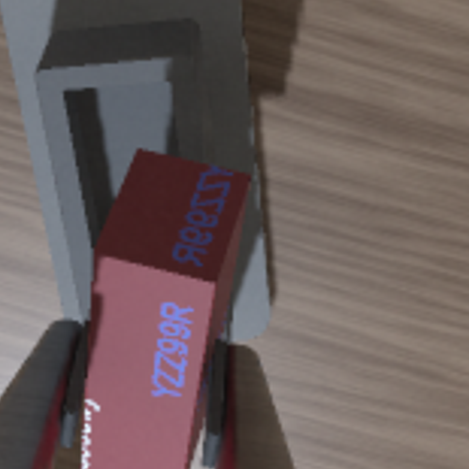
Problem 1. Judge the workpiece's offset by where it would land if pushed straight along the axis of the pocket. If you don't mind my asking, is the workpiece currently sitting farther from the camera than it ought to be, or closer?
closer
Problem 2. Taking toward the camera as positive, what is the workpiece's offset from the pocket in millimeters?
2 mm
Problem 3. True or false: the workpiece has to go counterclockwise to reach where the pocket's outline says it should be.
True.
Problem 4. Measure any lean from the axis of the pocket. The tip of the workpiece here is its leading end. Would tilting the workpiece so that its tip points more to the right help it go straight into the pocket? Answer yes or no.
no
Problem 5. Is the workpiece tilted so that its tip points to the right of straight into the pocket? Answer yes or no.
yes
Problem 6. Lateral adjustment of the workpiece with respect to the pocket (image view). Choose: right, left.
Left
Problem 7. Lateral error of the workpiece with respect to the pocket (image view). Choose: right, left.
Right
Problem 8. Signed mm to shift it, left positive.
8 mm
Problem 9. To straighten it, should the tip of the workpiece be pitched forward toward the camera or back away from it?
The tip should be pitched back away from the camera.
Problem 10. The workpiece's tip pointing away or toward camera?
toward
